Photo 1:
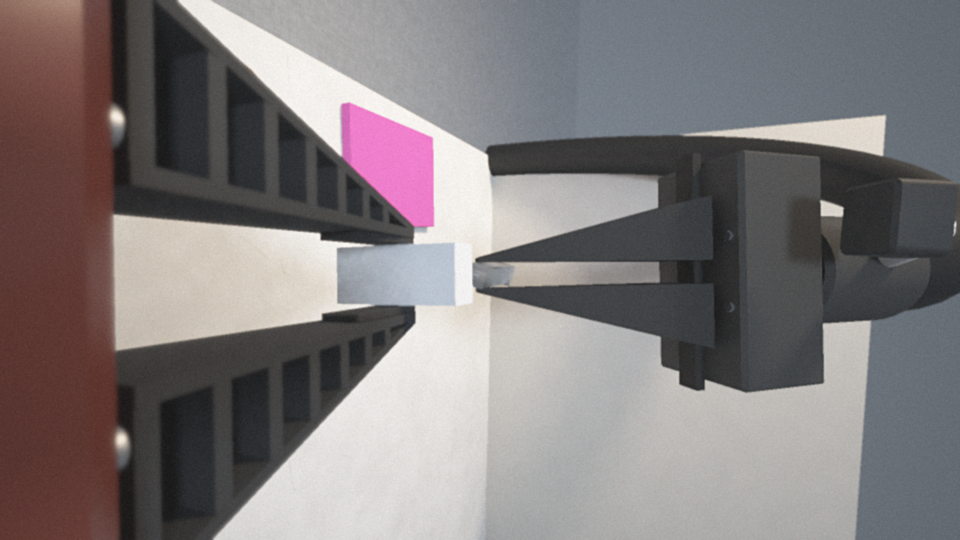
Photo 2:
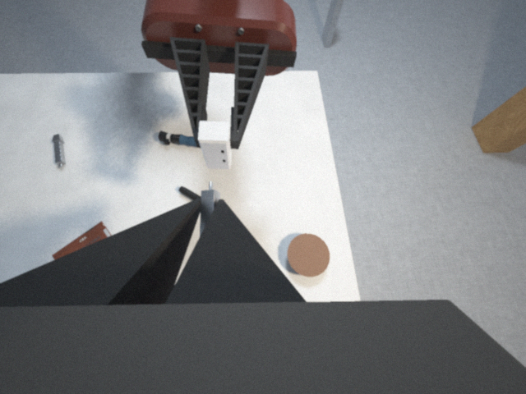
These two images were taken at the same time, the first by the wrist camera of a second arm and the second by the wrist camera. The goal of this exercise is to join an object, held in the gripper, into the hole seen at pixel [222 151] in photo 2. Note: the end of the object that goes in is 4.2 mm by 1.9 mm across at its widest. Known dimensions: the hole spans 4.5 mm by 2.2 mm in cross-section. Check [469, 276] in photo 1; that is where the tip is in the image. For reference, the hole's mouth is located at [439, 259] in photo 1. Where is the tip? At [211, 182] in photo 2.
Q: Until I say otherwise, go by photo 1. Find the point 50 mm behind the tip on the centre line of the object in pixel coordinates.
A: [500, 272]
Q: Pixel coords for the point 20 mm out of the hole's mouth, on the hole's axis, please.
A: [460, 260]
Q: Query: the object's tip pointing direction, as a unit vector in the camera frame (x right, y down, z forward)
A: [-0.31, 0.02, -0.95]
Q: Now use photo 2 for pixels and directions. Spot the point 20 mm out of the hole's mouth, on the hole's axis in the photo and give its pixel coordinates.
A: [221, 177]
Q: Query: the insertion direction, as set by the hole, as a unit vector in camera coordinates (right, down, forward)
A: [-0.01, -0.96, 0.30]
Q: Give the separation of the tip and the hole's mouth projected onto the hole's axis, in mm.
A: 24.7 mm
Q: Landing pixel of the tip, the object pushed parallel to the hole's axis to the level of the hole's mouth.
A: [213, 150]
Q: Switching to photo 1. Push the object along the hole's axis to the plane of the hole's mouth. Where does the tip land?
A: [444, 277]
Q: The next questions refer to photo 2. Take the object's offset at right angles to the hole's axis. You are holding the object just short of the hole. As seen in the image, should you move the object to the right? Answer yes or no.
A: Yes
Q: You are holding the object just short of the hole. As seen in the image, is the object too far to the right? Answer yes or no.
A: No
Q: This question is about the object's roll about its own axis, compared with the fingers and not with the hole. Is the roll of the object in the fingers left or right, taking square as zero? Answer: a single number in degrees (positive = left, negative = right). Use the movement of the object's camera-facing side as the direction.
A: 18
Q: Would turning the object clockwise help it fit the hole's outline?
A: Yes.
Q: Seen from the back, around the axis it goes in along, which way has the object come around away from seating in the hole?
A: Counterclockwise
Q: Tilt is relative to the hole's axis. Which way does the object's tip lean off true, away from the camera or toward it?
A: Toward
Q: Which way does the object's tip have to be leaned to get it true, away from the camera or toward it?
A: Away
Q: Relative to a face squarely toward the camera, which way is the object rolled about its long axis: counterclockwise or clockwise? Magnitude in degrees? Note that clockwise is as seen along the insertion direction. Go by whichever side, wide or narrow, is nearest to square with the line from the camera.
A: Unclear from this view: probably between 5° clockwise and 68° counterclockwise. I'd look again from closer, or from another side.
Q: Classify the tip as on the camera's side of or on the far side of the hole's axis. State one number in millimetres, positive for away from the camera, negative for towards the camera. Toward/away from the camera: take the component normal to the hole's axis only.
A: -1.2
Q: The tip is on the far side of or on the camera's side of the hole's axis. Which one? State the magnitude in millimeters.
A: camera's side, 1.2 mm
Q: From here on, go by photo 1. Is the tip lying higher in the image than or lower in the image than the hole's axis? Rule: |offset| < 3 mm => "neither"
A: lower
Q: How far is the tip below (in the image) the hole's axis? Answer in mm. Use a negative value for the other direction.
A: 6.5
